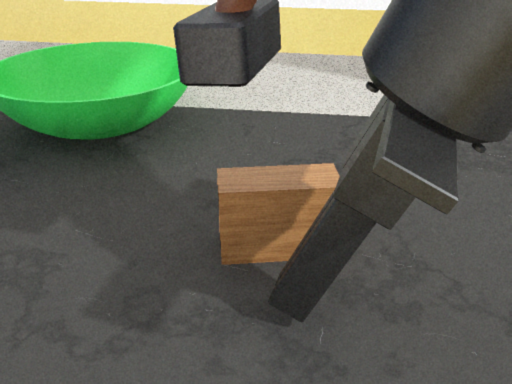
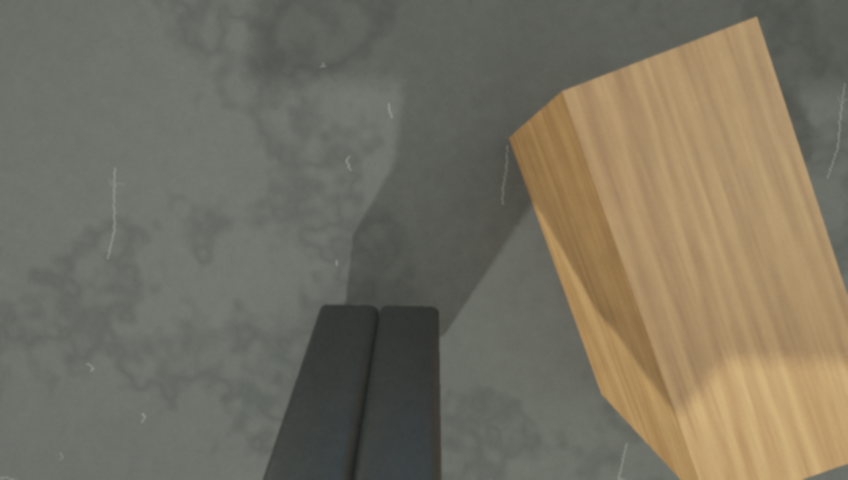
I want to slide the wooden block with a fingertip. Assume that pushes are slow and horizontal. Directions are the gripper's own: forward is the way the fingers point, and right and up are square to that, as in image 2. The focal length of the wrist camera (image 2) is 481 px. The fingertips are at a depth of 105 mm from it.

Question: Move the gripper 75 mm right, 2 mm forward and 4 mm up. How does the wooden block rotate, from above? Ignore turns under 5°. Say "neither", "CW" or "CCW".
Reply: CCW
